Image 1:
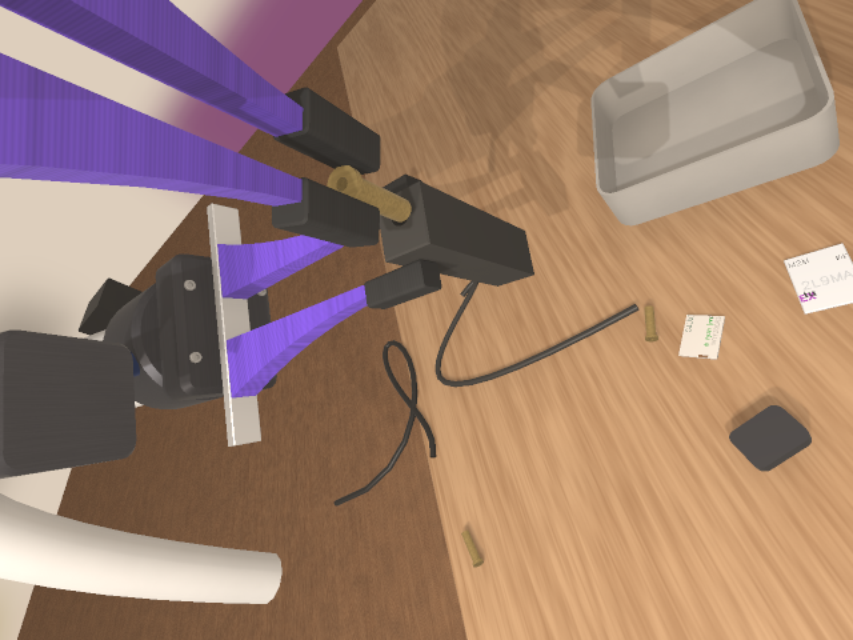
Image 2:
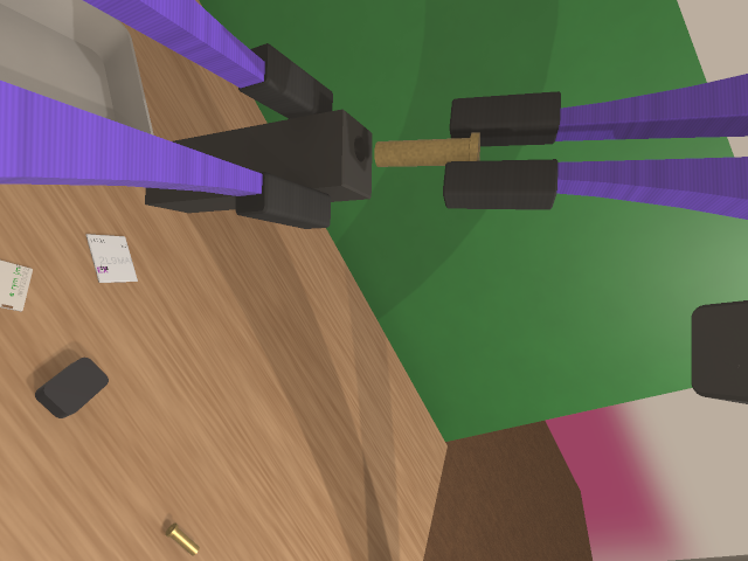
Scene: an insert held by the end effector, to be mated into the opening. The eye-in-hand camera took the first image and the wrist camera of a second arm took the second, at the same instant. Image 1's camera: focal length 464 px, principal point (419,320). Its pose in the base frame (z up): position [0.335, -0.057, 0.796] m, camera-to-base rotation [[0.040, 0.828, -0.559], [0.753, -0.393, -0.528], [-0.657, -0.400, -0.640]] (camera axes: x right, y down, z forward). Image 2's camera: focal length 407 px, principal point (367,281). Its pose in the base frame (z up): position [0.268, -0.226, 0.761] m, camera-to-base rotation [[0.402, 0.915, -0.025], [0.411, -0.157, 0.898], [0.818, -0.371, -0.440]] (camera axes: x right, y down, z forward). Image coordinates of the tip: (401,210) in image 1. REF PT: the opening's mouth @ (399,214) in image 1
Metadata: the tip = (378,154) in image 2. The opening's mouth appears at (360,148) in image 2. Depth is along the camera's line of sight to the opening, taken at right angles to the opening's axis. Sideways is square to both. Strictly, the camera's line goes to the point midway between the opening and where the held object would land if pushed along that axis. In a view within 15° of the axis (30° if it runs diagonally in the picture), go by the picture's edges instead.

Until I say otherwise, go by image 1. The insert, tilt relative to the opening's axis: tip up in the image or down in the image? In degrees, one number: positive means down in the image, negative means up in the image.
+2
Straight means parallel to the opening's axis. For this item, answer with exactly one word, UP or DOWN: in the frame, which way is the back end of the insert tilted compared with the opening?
UP
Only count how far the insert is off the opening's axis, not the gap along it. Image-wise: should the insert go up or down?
Down
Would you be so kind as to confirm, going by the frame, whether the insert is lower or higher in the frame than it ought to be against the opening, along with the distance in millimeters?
Higher, 1 mm
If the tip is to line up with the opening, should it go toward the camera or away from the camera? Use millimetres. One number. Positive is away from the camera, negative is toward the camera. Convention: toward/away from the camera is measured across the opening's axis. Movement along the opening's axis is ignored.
+3
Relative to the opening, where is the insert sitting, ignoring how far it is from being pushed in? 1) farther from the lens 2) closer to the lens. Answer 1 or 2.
2
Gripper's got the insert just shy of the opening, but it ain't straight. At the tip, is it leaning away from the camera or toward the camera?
Away
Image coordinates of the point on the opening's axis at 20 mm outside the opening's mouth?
(351,197)
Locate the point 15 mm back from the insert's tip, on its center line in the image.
(370,196)
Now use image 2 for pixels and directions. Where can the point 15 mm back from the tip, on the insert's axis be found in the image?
(432,152)
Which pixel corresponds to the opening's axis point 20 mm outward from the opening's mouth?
(431,138)
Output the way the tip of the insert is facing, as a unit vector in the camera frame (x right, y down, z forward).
[-0.95, -0.07, 0.31]
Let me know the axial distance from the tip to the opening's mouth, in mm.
4
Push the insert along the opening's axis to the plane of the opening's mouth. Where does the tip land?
(365,156)
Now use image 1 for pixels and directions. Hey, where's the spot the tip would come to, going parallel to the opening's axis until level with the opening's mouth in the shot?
(409,213)
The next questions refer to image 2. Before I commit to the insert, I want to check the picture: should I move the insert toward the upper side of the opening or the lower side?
Move it toward the upper side in the picture.
